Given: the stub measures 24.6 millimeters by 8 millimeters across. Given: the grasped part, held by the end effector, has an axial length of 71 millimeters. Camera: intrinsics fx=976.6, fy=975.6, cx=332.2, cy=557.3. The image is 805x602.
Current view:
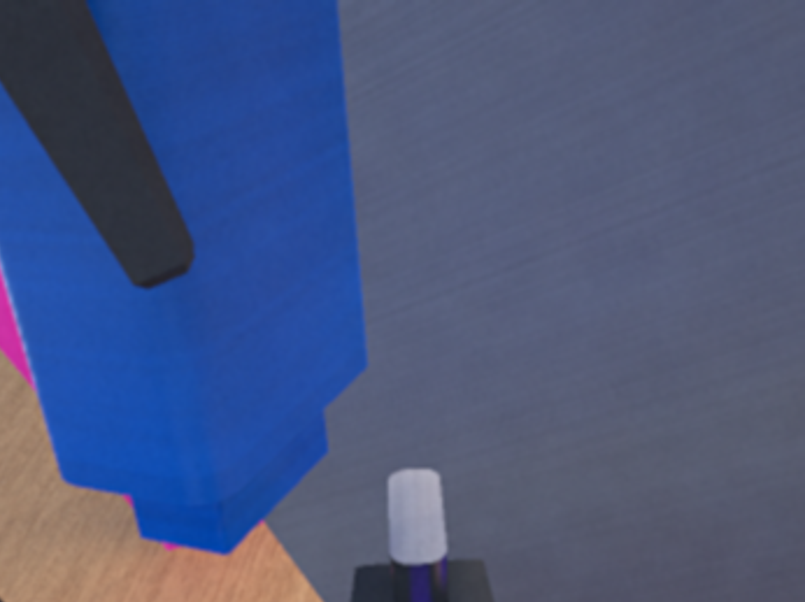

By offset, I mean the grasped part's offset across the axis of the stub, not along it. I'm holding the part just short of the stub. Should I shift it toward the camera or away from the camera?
I should shift it toward the camera.
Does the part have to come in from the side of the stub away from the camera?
Yes
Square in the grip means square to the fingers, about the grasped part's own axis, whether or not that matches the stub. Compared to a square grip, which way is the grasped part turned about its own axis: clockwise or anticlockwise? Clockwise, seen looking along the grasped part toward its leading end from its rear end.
clockwise
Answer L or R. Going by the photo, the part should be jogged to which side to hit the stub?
R
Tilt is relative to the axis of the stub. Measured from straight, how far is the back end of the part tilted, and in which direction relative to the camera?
3°, away from the camera
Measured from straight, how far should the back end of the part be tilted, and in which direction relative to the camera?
3°, toward the camera
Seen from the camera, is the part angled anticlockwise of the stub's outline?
No
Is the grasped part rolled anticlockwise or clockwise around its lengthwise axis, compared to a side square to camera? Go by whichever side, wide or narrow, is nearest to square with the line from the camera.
clockwise
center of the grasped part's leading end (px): [239, 492]
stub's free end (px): [415, 513]
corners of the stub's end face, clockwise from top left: [388, 471], [438, 467], [447, 561], [390, 564]
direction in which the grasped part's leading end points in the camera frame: [0.10, 0.82, 0.56]
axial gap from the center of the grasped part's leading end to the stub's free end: 4 mm
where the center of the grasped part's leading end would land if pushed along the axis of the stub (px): [243, 512]
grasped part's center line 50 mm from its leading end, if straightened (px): [175, 148]
